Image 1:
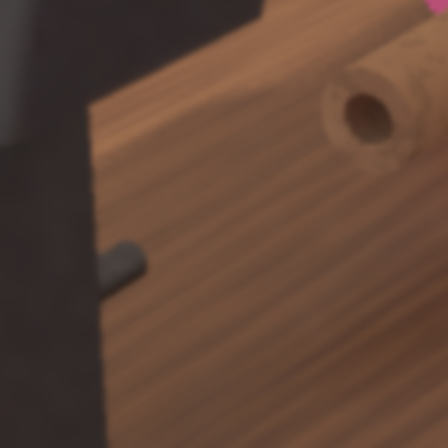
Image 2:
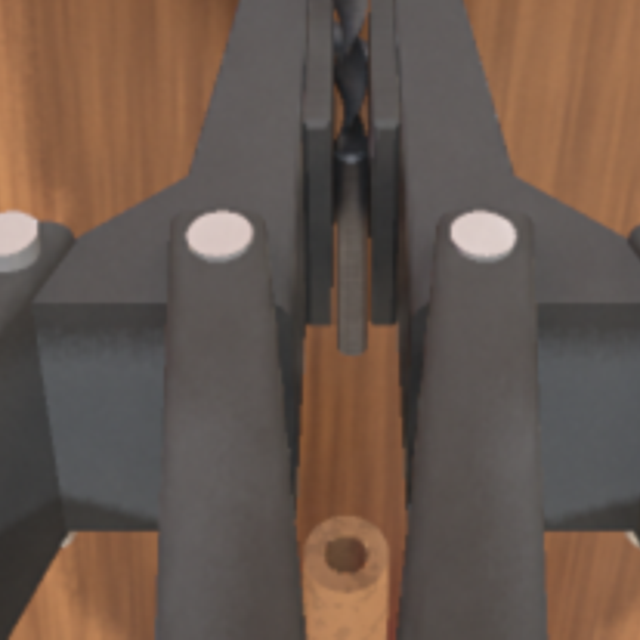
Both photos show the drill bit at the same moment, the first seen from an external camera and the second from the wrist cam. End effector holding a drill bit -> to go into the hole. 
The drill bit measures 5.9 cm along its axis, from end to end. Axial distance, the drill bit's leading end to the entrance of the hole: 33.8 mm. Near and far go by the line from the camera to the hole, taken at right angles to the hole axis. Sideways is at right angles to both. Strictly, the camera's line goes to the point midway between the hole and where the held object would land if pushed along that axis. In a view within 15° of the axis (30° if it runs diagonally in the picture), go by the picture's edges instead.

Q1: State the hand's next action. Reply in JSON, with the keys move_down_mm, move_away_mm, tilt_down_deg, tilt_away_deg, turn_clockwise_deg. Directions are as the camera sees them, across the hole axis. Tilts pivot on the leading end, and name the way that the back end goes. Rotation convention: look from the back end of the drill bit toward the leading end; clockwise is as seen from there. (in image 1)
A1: {"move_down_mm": 0.5, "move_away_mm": -0.6, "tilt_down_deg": 0, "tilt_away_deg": 0, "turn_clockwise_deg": 0}
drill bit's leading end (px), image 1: (134,258)
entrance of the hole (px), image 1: (368,120)
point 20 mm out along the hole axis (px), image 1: (239,200)
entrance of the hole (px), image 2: (346,553)
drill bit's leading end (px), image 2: (352,346)
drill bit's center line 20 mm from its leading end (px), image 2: (351,201)
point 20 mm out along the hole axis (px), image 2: (345,435)
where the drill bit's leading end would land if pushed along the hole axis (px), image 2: (352,554)
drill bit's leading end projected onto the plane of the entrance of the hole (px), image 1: (360,118)
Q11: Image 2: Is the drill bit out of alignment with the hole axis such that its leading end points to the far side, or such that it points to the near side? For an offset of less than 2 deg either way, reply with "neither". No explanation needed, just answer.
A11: neither
